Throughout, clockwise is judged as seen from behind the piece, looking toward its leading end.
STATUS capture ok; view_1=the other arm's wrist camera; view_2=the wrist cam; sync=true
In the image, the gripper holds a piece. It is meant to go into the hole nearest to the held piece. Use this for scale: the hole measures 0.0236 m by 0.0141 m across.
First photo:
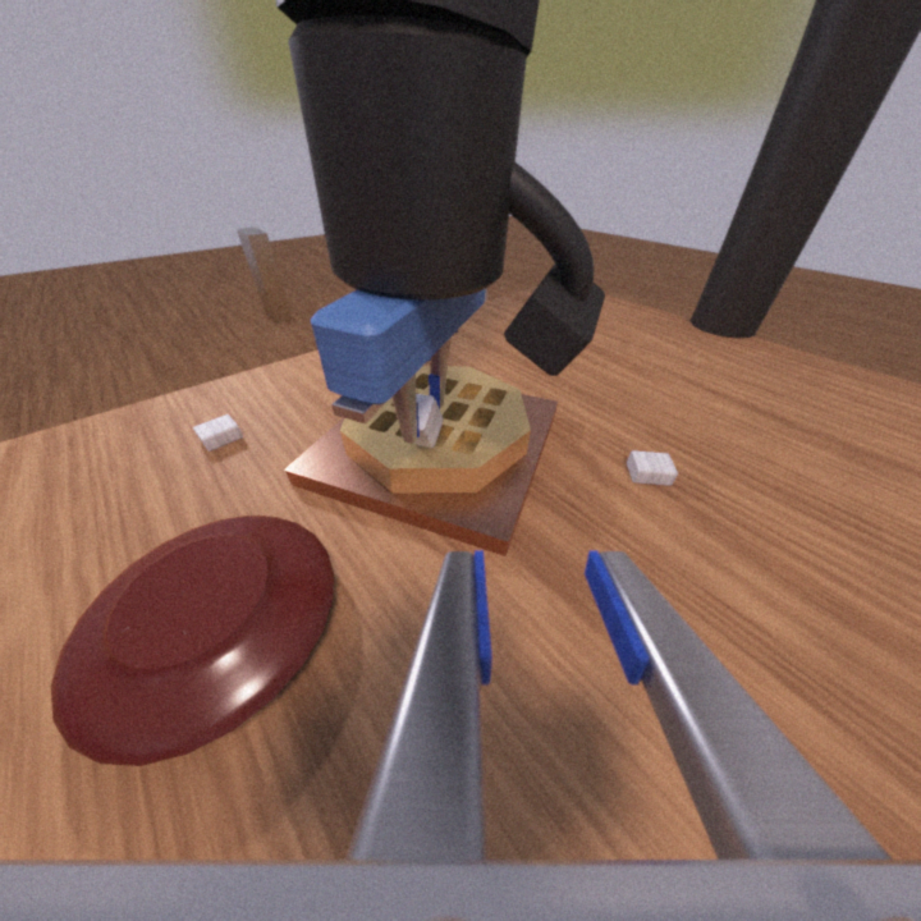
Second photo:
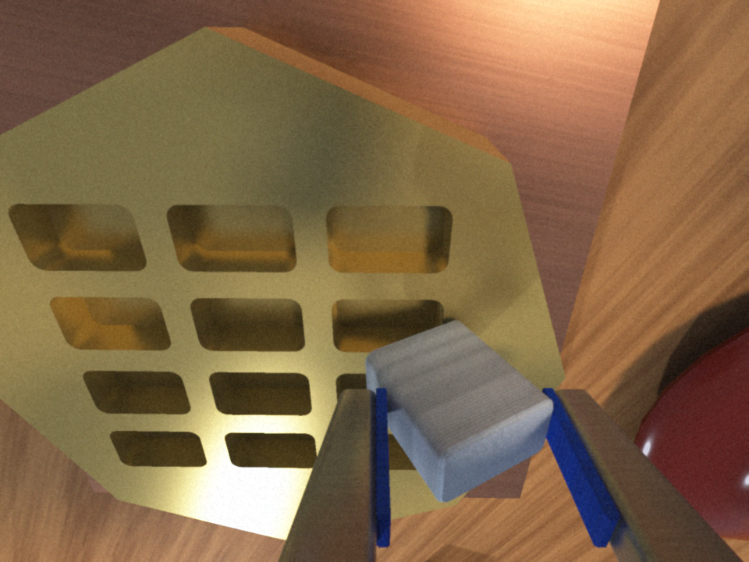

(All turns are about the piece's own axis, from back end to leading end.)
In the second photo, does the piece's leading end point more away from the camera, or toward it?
Away
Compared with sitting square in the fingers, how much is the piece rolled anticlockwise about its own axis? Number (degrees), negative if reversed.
+3
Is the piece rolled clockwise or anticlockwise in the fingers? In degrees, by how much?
Anticlockwise, 3°
